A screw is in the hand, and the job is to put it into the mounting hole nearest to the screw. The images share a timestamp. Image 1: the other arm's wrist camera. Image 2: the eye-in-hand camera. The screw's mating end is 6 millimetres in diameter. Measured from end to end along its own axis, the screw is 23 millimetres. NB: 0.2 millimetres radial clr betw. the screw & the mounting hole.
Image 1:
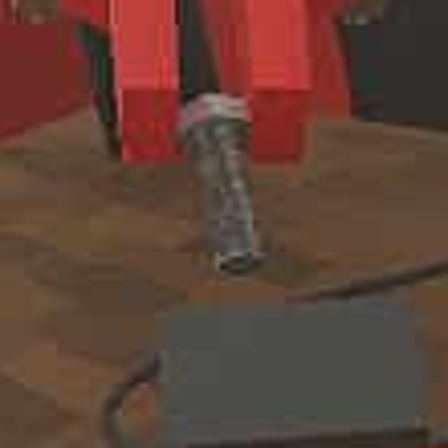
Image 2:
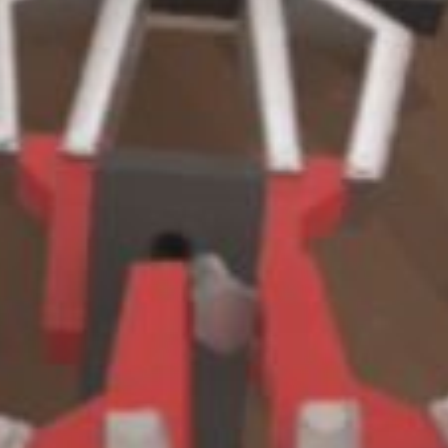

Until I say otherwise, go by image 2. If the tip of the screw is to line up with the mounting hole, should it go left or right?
left

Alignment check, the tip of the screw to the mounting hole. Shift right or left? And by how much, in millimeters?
left, 5.6 mm

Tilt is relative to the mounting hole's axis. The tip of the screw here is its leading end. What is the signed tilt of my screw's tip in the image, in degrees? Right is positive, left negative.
-6°

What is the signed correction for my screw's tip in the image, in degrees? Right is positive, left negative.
6°
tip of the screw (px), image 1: (240, 265)
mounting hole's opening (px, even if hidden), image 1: (293, 355)
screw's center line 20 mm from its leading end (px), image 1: (215, 133)
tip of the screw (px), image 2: (205, 272)
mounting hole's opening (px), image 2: (170, 253)
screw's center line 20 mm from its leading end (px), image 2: (223, 313)
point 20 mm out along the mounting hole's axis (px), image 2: (167, 292)
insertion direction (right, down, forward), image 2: [0.01, -0.16, 0.99]
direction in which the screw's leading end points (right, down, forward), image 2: [-0.10, -0.13, 0.99]
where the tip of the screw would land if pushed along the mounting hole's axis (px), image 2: (205, 249)
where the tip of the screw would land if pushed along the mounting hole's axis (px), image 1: (246, 354)

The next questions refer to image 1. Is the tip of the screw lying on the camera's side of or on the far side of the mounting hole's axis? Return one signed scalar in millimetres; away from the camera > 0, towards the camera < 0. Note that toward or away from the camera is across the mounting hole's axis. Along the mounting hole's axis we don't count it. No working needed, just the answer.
-1.0
